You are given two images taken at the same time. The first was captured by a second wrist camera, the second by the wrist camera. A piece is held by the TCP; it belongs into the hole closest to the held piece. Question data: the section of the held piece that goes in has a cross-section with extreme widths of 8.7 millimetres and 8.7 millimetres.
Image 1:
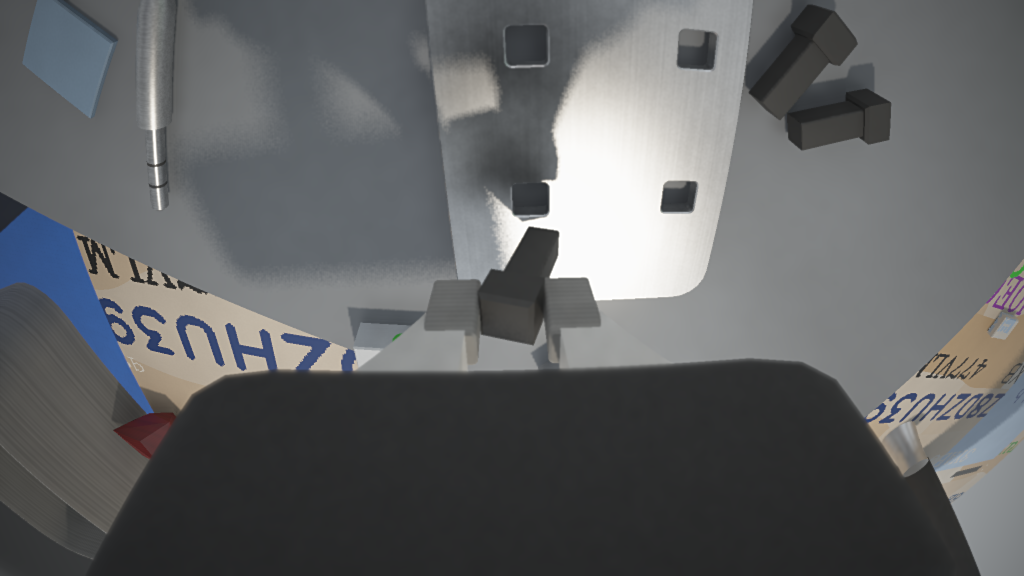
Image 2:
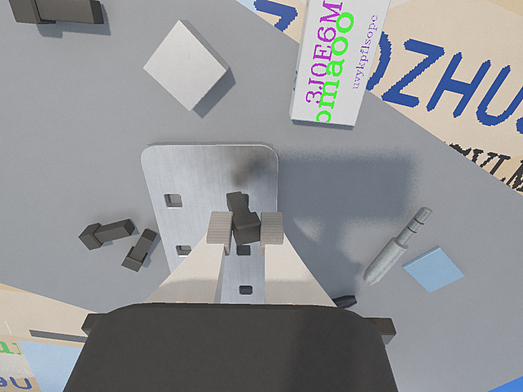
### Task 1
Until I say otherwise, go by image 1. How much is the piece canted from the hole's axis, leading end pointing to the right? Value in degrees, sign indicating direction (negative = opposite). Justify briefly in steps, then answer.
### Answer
Leading end at (543, 241)
30 mm back along its center line: (508, 313)
If it were straight, that would be at (552, 319)
The difference has a component of 43.0 px to the left
At about 4.69 px/mm, that's 43.0 / 4.69 = 9.2 mm
Its back end leans asin(9.2 / 30) = 18° that way, so its leading end points to the right
Final answer: 18
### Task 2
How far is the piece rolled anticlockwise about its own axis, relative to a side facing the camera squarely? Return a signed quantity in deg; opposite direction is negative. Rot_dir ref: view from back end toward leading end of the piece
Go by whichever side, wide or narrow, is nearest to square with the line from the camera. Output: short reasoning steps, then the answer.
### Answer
Across its leading end, its midline runs from (527, 239) to (559, 244)
Square to the camera, that would run from (528, 234) to (558, 248)
So it's rolled about 20° anticlockwise
Final answer: 20
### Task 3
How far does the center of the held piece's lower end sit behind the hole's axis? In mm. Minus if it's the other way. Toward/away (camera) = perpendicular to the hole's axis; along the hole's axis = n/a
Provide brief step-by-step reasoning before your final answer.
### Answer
Image 1: leading end at (543, 241), hole at (530, 200)
Image 2: leading end at (233, 198), hole at (240, 201)
Let g be the gap along the axis, d the offset away from image 1's camera, and s the offset to the right in image 1
s ≈ 2.1 mm
In image 1 it looks 11.1 mm out along the axis: 0.48 g + 0.88 d - 0.01 s = 11.1
In image 2 it looks -1.0 mm out along the axis: 0.56 g - 0.81 d + 0.2 s = -1.0
Solving: g = 8.8 mm, d = 7.8 mm
Final answer: 7.8
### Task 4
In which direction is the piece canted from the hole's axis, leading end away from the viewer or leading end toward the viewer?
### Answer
Away
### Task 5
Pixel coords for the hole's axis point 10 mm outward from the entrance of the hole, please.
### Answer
(532, 219)
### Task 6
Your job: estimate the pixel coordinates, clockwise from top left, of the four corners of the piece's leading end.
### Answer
(527, 224), (560, 229), (558, 258), (527, 252)
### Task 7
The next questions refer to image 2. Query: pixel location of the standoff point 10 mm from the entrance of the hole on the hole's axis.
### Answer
(239, 210)
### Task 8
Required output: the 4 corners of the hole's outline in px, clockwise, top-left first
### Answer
(232, 194), (248, 194), (248, 207), (233, 207)
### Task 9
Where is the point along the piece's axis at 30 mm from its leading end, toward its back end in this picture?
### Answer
(247, 231)
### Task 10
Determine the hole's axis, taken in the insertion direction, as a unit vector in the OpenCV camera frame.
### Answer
[0.01, -0.54, 0.84]
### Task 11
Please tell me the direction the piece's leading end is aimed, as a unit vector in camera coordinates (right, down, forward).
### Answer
[-0.30, -0.53, 0.79]
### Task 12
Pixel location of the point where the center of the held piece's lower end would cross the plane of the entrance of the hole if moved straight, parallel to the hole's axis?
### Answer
(235, 190)
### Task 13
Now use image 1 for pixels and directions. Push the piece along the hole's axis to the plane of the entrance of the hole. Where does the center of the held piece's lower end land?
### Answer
(541, 223)
